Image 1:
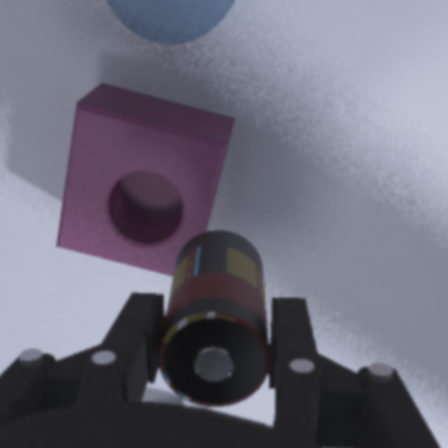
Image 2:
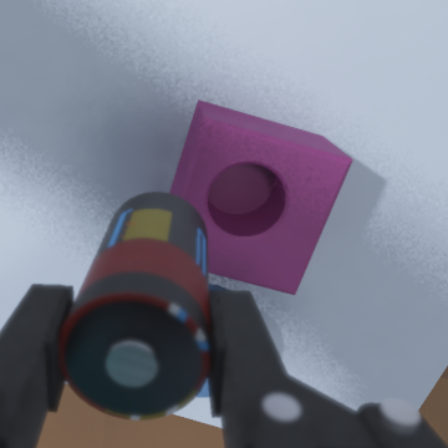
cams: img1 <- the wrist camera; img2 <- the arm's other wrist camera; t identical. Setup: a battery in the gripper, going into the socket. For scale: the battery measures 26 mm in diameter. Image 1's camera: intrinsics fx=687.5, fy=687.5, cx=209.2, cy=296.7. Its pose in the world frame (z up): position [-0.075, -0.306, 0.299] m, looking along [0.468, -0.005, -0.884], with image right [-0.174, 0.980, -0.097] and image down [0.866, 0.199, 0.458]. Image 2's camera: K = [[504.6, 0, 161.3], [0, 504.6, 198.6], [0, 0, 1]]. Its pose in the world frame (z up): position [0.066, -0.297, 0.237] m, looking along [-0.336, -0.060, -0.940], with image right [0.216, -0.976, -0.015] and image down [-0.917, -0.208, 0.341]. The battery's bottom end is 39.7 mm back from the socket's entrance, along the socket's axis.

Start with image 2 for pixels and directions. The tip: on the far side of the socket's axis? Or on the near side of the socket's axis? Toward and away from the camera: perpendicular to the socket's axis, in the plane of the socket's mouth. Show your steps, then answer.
Image 2: tip at (157, 238), socket at (247, 202)
Image 1: tip at (218, 270), socket at (144, 210)
Let g be the gap along the axis, d the offset away from image 2's camera, and s the offset to the right in image 2
s ≈ -27.7 mm
In image 2 it looks 0.0 mm out along the axis: 0.37 g + 0.91 d + 0.2 s = 0.0
In image 1 it looks 5.4 mm out along the axis: 0.39 g - 0.68 d + 0.62 s = 5.4
Solving: g = 40.1 mm, d = -10.2 mm
Final answer: Near side
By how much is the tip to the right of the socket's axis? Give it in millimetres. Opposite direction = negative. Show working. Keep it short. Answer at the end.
Tip at (157, 238), socket at (247, 202)
Gap along the axis ≈ 39.7 mm
Pushed straight in, it lands at (160, 189)
Its miss has a component of 82.5 px left
Scale that way ≈ 2.98 px/mm
Offset = 82.5 / 2.98 = 27.7 mm
Final answer: -27.7
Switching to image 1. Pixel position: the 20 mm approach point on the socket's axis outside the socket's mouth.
(133, 231)
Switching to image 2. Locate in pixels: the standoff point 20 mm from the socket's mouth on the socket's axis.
(256, 225)
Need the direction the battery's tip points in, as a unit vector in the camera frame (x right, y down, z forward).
[0.08, -0.34, 0.94]
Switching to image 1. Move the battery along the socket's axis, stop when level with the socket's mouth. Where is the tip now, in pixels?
(228, 221)
